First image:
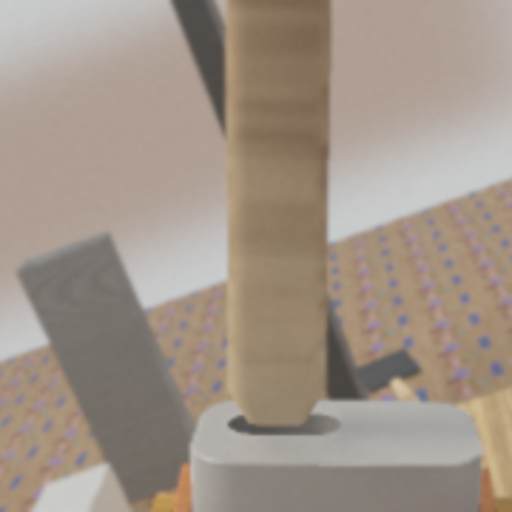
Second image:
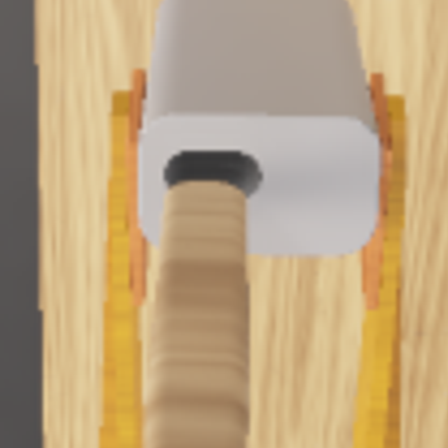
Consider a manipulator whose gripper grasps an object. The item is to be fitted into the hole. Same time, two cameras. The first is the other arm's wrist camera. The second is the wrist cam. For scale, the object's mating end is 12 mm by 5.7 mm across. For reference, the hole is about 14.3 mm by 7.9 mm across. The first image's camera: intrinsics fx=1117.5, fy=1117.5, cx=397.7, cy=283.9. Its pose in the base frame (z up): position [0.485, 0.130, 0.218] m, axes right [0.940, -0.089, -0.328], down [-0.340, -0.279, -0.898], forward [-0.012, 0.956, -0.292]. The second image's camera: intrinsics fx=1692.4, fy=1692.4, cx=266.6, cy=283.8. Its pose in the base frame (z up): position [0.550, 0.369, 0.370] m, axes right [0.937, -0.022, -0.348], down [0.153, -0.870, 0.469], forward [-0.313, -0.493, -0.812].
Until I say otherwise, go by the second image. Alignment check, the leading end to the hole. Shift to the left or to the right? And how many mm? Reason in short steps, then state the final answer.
Leading end at (206, 192), hole at (213, 175)
Gap along the axis ≈ 1.2 mm
Pushed straight in, it lands at (206, 188)
Its miss has a component of 6.1 px to the left
Scale that way ≈ 6.88 px/mm
Offset = 6.1 / 6.88 = 0.9 mm
=> Right, 0.9 mm
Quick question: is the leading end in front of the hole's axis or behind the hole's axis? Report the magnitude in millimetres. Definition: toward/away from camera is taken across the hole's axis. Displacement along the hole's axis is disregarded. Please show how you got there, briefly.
The second image: leading end at (206, 192), hole at (213, 175)
The first image: leading end at (276, 420), hole at (284, 423)
Let g be the gap along the axis, d the offset away from the second image's camera, and s the offset to the right in the second image
s ≈ -0.9 mm
In the second image it looks 2.4 mm out along the axis: 0.39 g + 0.92 d = 2.4
In the first image it looks 0.4 mm out along the axis: 0.94 g - 0.35 d - 0.03 s = 0.4
Solving: g = 1.2 mm, d = 2.1 mm
=> Behind, 2.1 mm
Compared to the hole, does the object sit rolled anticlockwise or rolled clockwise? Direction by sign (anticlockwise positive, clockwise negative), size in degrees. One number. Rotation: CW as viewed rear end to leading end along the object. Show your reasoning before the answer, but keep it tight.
Across its leading end, its midline runs from (181, 190) to (231, 193)
Matched to the hole, that would run from (181, 191) to (231, 192)
So it's rolled about 2° clockwise
=> -2
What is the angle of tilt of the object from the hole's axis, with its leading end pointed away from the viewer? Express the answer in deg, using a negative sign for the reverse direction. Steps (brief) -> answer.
If it were straight, the object would be seen about 24° from end-on
It's seen about 24° from end-on
Its rear end leans 24 - 24 = 0°
=> 0
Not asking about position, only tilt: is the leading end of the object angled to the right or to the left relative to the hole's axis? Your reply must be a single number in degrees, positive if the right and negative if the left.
0
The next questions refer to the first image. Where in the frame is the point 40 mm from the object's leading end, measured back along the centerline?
(278, 94)
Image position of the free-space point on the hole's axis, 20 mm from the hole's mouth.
(286, 269)
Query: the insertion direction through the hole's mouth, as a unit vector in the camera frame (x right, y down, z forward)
[-0.03, 0.97, 0.23]
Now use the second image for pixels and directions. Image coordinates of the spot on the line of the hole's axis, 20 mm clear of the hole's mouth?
(211, 234)
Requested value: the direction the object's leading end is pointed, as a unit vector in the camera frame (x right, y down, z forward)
[-0.02, -0.45, 0.89]
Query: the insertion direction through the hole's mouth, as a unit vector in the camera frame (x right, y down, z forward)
[-0.02, -0.45, 0.89]
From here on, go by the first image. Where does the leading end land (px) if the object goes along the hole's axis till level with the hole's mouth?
(276, 429)
